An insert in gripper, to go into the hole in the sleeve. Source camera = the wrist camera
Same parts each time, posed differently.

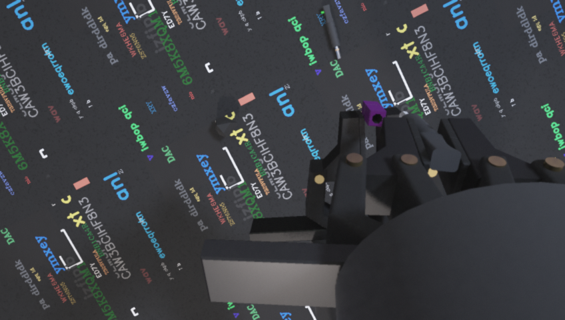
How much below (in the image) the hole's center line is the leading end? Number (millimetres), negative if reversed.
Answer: -2.5

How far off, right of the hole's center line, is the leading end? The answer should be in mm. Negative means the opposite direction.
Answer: 9.9

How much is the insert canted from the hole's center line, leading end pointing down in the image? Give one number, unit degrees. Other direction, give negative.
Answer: -1

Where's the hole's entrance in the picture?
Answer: [377, 118]

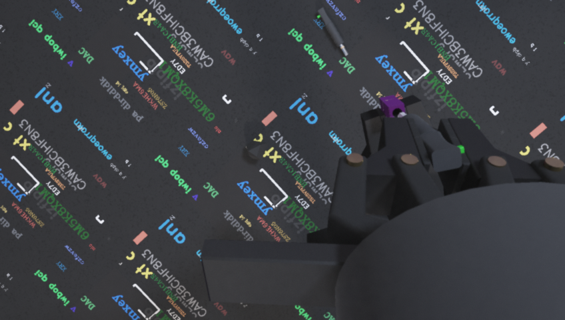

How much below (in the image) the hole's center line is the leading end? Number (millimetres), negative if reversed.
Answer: -0.8

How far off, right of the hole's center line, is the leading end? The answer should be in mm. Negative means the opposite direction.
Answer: -0.5

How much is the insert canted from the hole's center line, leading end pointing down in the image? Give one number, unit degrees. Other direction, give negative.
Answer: 0

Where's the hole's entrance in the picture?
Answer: [397, 112]

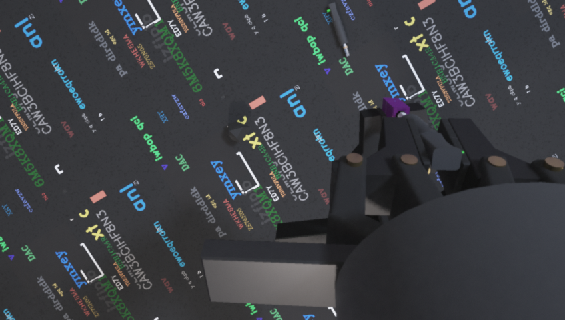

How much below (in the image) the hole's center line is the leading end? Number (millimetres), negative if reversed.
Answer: 0.0

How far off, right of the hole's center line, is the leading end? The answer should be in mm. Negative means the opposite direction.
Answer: 0.0

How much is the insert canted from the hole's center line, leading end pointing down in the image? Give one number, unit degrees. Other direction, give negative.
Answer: 0

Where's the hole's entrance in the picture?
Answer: [400, 115]

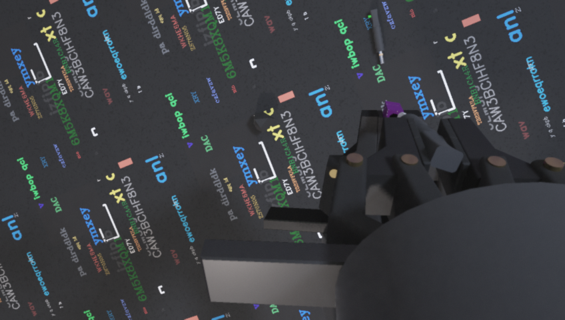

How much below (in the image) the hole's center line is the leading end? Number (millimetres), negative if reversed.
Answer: -2.4

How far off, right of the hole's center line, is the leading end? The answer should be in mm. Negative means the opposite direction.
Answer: 2.4

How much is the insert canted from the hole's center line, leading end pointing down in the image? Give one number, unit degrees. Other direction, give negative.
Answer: -1

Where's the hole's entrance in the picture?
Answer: [394, 118]

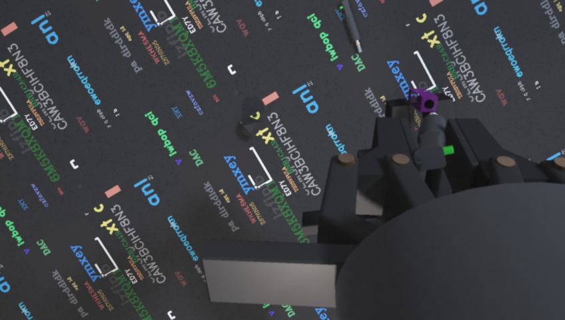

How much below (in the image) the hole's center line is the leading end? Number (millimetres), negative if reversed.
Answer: 3.0

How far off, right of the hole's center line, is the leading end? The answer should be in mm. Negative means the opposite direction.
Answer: -1.4

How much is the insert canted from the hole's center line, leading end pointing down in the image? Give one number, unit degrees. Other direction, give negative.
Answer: -1

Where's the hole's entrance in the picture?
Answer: [429, 104]
